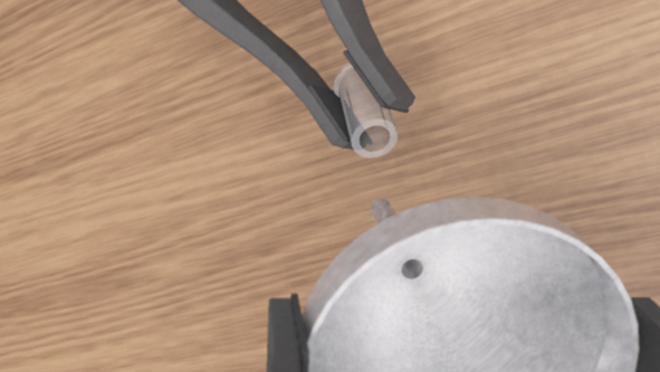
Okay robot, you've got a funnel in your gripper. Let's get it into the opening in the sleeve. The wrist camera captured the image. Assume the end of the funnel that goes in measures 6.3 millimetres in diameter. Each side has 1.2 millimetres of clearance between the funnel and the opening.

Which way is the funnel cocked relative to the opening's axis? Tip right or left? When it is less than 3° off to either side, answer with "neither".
Left

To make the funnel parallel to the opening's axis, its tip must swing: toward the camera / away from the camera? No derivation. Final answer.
Toward

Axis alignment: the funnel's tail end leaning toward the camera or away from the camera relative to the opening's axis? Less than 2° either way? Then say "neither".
Toward

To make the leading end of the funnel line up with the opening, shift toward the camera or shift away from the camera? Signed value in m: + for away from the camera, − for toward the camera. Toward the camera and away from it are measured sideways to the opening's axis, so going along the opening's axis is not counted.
+0.0013

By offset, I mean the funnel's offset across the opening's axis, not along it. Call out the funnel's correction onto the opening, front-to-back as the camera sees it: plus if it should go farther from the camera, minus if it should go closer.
+1.3 mm

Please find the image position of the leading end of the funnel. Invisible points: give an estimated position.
(380, 207)

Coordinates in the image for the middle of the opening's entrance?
(374, 138)

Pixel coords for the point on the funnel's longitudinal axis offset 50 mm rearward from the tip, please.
(425, 293)

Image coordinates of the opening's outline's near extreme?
(371, 126)

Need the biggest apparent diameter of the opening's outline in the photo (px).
32 px

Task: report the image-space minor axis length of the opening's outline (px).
25 px

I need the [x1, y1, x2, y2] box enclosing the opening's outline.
[359, 125, 390, 151]

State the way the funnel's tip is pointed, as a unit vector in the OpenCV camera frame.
[-0.01, -0.46, 0.89]

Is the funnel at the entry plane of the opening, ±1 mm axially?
No

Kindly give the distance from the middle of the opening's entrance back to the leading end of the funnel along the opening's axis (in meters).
0.0308 m

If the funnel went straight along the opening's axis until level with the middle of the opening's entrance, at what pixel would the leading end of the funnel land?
(362, 138)

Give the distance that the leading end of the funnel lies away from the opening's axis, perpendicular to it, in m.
0.0035 m
